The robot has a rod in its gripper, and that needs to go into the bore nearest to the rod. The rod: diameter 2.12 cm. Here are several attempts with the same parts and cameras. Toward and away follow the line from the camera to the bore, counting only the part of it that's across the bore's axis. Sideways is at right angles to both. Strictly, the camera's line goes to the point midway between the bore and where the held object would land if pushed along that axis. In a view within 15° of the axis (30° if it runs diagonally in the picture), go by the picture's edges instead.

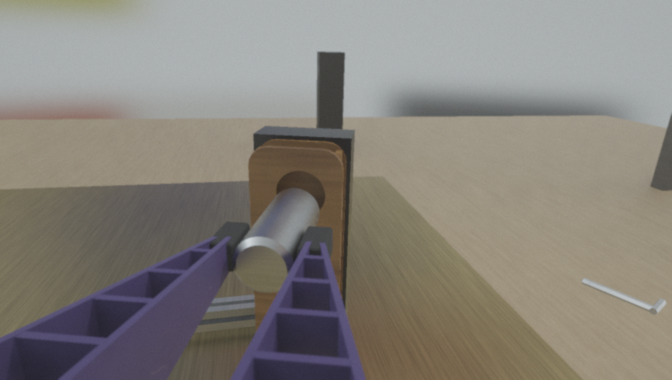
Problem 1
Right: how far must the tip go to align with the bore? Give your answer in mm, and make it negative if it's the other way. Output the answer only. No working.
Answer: -1.7

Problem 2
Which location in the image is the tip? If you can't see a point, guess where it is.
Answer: [296, 209]

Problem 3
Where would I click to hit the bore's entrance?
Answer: [300, 195]

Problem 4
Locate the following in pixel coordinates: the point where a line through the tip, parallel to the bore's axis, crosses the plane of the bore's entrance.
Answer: [304, 195]

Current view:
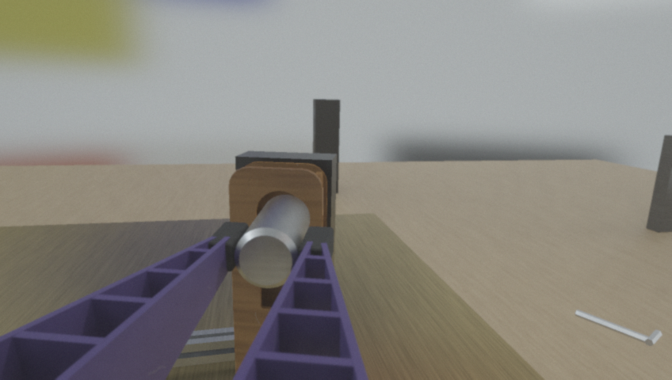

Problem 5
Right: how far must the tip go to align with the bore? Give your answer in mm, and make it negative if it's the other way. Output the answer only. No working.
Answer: -6.2

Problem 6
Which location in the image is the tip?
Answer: [286, 216]

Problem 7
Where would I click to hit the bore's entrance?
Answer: [280, 215]

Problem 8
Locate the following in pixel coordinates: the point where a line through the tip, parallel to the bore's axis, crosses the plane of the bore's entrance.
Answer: [292, 208]

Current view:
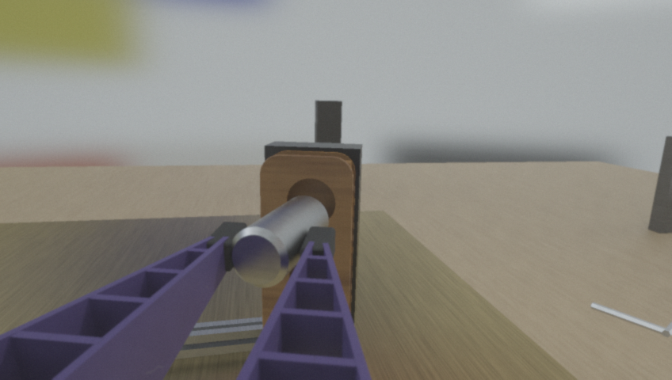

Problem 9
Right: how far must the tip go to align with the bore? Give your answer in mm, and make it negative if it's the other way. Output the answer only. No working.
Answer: -1.6

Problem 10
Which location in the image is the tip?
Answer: [306, 218]

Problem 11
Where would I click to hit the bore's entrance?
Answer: [310, 202]

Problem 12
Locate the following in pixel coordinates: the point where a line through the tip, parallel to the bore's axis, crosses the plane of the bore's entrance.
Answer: [313, 206]

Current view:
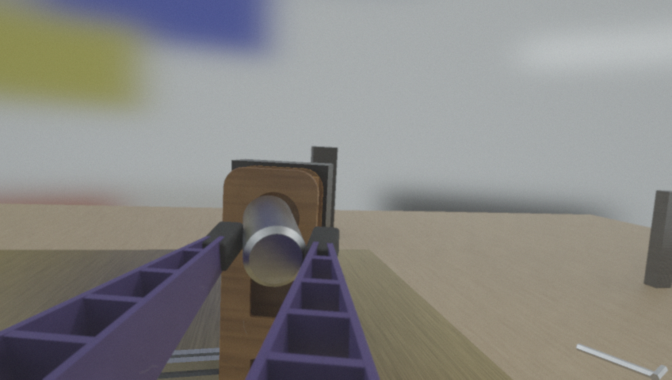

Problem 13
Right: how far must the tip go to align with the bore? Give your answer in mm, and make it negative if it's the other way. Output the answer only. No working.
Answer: -0.1

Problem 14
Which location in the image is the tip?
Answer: [267, 217]

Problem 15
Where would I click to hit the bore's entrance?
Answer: [274, 217]

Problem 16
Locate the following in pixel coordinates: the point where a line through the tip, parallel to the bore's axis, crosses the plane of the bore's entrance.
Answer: [274, 213]

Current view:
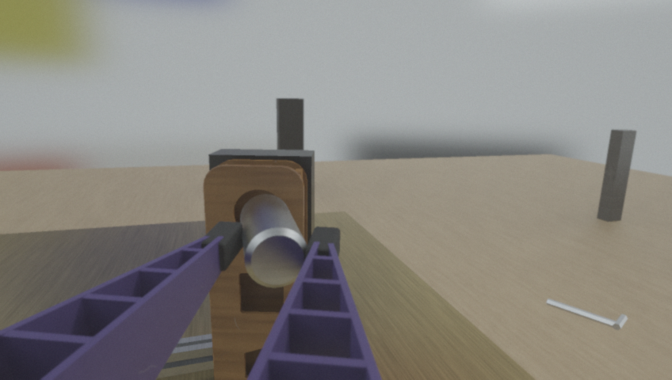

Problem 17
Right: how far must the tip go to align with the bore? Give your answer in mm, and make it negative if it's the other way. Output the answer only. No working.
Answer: -3.7

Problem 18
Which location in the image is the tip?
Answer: [264, 216]

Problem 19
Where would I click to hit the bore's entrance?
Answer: [259, 215]

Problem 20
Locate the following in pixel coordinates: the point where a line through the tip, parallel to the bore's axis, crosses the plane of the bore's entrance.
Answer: [267, 212]

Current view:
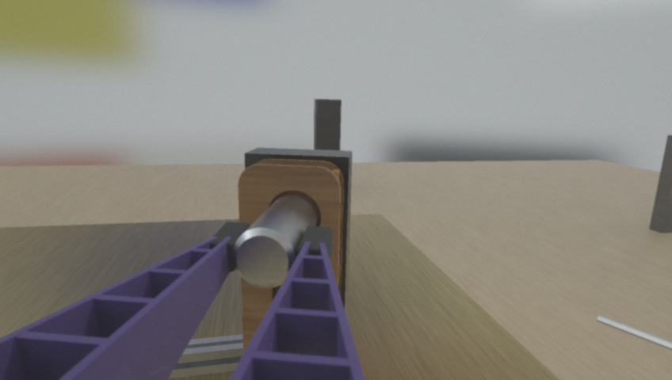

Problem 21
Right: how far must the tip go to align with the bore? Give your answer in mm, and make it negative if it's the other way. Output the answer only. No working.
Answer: 0.0

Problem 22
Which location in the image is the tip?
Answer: [293, 217]

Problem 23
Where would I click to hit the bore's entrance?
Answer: [293, 216]

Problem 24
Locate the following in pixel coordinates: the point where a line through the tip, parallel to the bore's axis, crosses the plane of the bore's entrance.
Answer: [293, 216]

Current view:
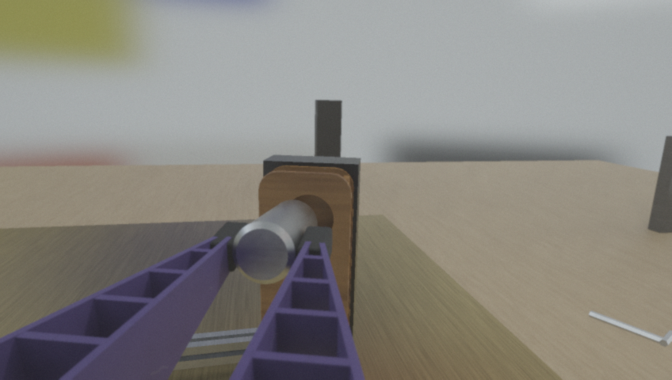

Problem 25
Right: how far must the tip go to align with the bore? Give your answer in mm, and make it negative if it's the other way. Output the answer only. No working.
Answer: 3.3

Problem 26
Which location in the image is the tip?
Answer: [294, 222]

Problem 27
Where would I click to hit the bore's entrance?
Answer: [309, 218]

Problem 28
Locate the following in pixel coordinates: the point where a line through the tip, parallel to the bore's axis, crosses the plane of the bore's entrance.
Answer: [302, 211]

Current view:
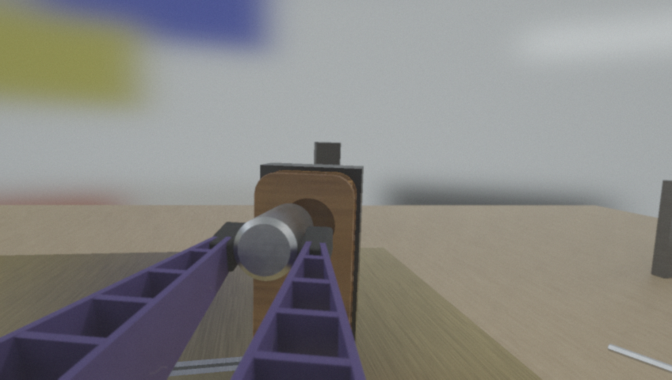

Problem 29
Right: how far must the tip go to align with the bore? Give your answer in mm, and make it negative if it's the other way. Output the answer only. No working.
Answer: 7.5

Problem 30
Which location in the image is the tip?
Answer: [290, 226]

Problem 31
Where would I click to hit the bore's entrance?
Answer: [308, 224]

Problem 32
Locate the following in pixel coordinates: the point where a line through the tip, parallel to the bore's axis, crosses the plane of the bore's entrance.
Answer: [291, 225]
